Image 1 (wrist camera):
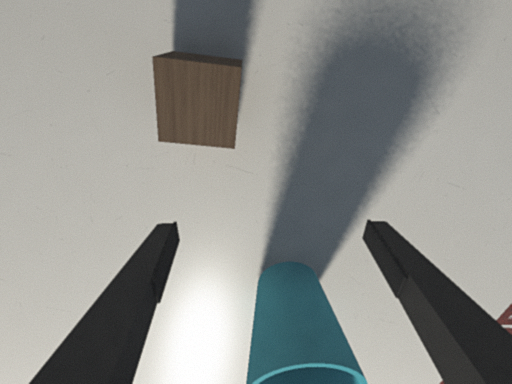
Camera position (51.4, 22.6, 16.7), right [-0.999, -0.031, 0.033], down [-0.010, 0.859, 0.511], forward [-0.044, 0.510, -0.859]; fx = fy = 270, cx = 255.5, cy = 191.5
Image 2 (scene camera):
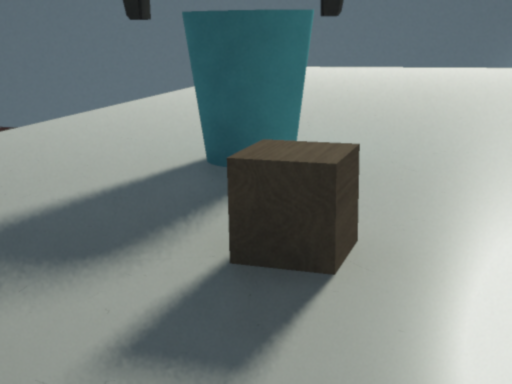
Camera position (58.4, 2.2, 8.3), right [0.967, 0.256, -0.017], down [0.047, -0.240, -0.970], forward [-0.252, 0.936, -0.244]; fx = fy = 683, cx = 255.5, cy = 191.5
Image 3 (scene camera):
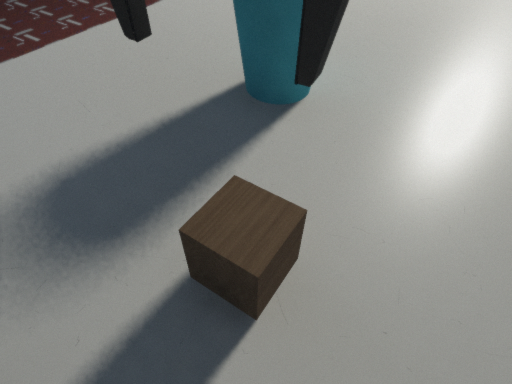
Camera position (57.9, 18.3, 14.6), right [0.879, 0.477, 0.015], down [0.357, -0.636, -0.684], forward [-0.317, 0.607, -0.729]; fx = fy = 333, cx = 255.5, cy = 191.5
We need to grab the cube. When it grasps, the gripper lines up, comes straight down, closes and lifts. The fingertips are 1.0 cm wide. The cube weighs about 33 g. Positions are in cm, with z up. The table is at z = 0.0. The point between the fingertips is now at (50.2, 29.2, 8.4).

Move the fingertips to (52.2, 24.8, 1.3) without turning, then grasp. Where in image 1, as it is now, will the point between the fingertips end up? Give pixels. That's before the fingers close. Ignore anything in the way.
(229, 78)

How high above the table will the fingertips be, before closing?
1.3 cm

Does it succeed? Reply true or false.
true
